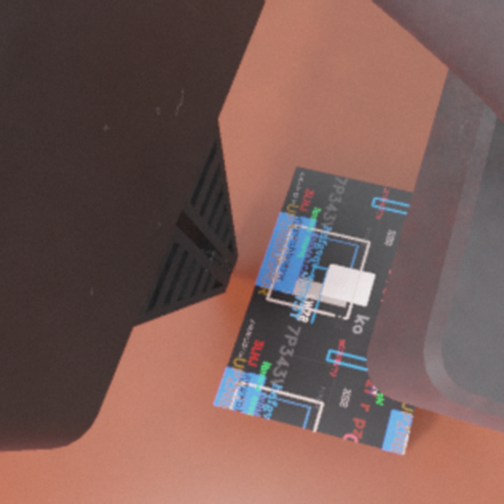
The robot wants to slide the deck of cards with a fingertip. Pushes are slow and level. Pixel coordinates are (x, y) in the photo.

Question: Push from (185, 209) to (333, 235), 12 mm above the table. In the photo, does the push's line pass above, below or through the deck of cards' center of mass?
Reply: Above it

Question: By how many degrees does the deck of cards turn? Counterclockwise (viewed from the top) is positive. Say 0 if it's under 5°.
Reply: -18
